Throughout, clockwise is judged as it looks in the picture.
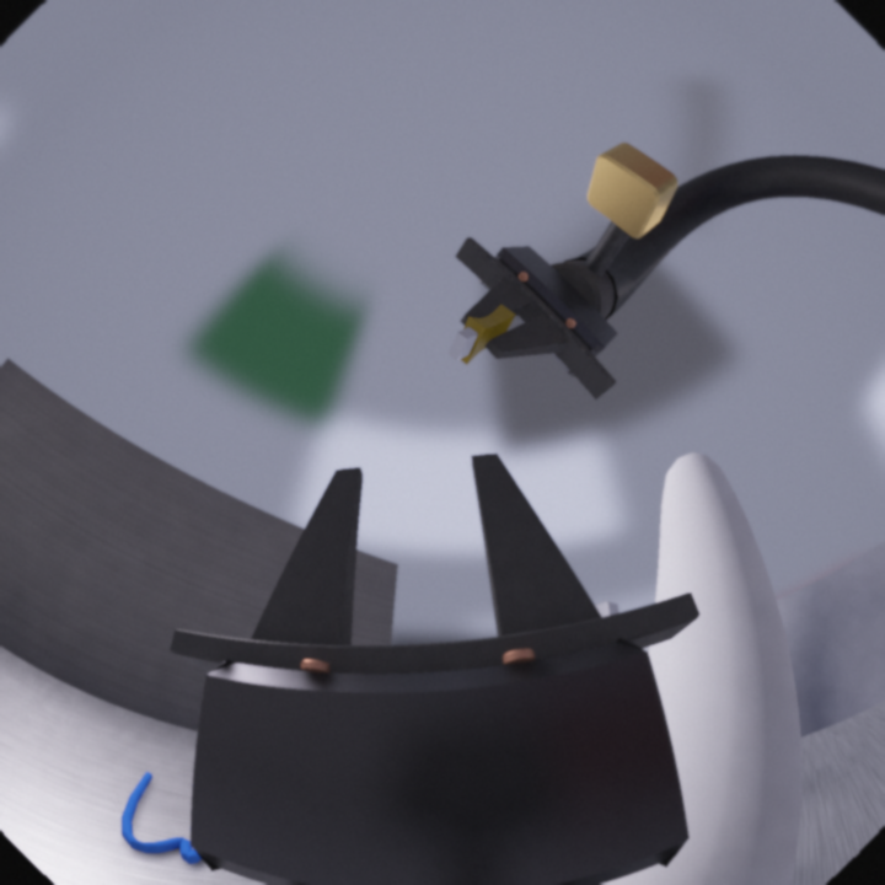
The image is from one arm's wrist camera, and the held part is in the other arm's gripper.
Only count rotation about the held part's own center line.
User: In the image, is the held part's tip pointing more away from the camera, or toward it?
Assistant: toward
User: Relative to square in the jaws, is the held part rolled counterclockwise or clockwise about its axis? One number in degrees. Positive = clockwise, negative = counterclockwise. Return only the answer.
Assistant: -10
